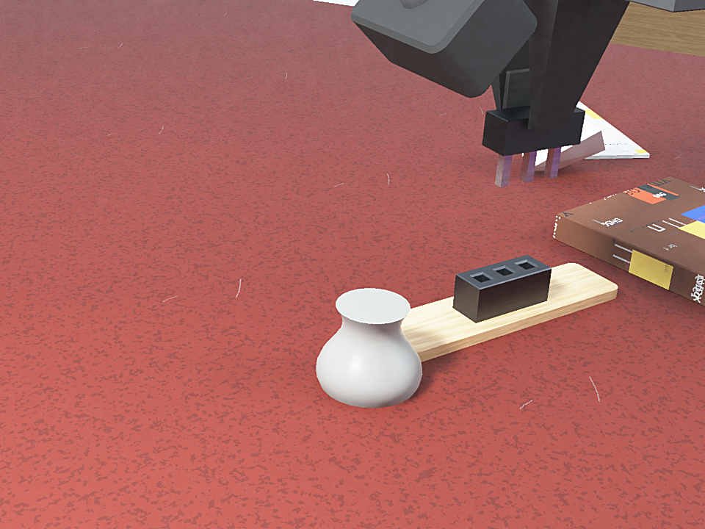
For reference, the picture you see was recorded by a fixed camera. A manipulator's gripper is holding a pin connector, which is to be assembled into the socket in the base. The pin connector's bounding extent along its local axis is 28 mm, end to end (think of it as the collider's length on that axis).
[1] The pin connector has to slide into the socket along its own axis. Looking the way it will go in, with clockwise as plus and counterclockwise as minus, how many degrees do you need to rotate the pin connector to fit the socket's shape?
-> -3.8°
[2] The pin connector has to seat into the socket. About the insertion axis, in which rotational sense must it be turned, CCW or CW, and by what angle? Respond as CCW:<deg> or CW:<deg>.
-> CCW:3.8
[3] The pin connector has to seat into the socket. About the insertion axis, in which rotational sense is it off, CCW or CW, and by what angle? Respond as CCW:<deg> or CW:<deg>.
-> CW:3.8
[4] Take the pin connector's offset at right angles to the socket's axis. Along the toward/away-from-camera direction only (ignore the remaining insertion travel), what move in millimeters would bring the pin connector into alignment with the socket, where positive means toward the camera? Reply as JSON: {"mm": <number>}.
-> {"mm": -2.0}
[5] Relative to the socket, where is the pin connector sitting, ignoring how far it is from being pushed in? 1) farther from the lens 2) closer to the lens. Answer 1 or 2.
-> 2
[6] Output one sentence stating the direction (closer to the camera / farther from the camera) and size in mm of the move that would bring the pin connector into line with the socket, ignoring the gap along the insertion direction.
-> Move it 2.0 mm farther from the camera.
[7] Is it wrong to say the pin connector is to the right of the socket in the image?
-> No
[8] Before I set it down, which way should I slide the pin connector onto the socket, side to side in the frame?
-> Left
